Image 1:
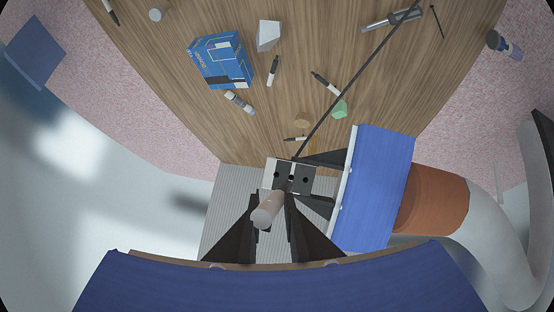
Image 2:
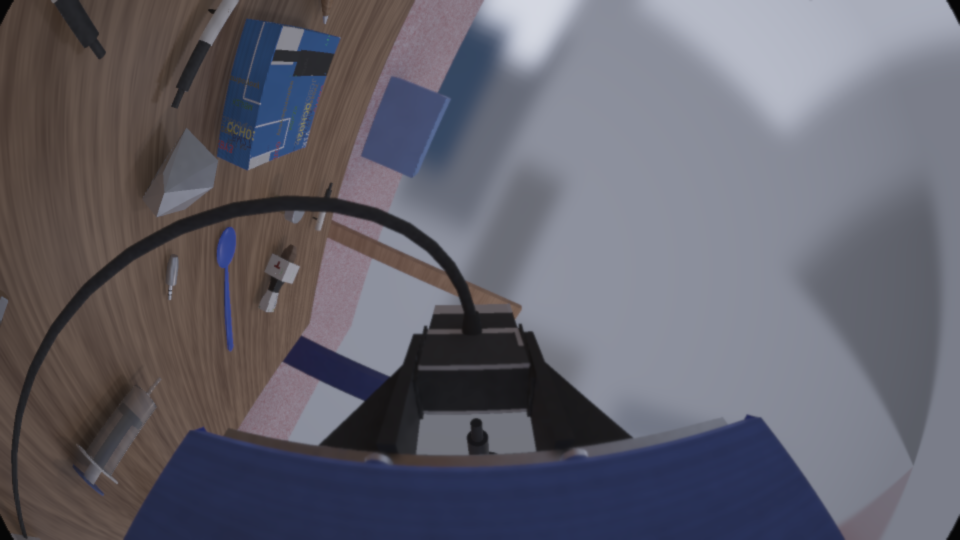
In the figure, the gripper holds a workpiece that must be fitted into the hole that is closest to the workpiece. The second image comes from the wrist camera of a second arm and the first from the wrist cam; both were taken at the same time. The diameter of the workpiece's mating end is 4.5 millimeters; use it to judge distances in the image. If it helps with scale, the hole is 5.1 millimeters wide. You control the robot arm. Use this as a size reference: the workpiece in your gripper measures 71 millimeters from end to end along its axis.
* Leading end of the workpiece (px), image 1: (289, 183)
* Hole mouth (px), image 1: (291, 177)
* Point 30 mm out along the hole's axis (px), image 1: (295, 185)
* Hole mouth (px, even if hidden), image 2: (473, 376)
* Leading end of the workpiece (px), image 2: (476, 422)
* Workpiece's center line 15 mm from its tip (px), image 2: (478, 443)
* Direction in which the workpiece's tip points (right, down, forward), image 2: [-0.04, -0.88, -0.48]
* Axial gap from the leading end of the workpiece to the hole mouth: 23.0 mm
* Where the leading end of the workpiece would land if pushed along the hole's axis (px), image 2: (474, 370)
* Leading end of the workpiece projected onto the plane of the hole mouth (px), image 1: (286, 177)
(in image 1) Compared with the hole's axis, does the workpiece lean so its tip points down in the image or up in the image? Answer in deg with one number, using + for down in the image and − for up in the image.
1
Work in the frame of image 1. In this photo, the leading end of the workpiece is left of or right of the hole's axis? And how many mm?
3.8 mm left
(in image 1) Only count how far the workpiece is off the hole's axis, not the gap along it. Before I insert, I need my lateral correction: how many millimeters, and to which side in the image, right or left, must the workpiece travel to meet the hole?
3.8 mm, right
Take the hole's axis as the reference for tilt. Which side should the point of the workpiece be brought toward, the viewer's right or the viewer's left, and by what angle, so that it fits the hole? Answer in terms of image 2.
The viewer's right, 2°
